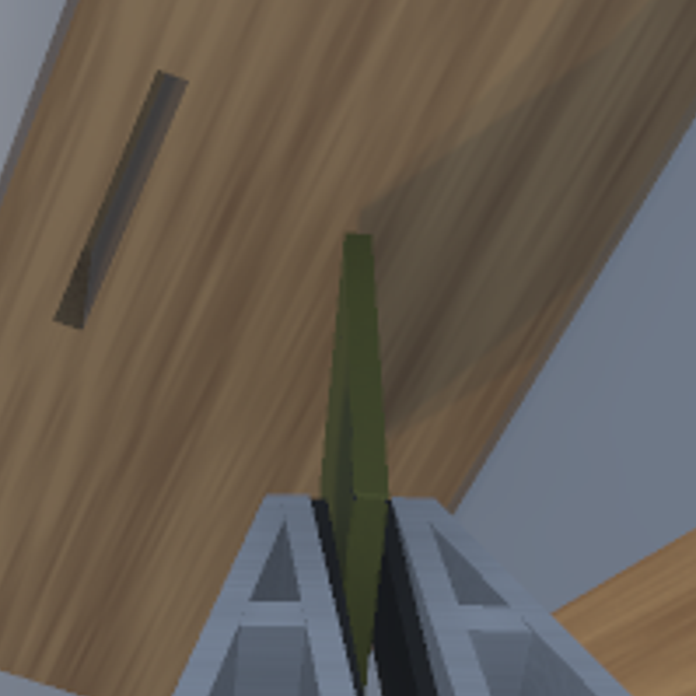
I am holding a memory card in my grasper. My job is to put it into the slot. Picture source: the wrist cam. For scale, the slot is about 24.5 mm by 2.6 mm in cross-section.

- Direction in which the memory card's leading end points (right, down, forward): [0.15, -0.42, 0.90]
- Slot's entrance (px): (118, 206)
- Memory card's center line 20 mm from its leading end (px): (349, 523)

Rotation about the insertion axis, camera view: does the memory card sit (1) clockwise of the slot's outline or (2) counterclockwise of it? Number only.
2
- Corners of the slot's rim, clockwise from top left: (157, 69), (189, 80), (82, 330), (52, 320)
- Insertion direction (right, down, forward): [0.08, -0.44, 0.89]
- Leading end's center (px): (345, 361)

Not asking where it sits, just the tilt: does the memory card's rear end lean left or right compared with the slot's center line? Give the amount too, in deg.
4° left

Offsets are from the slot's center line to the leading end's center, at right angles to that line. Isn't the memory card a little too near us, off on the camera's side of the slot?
No

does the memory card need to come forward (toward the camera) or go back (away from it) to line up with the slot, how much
forward, 14.1 mm

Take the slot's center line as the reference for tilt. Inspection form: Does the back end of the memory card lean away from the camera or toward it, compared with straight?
The back end leans 2° toward the camera.

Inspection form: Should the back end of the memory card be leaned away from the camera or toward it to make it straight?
The back end should be leaned 2° away from the camera.
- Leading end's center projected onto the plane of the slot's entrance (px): (343, 349)
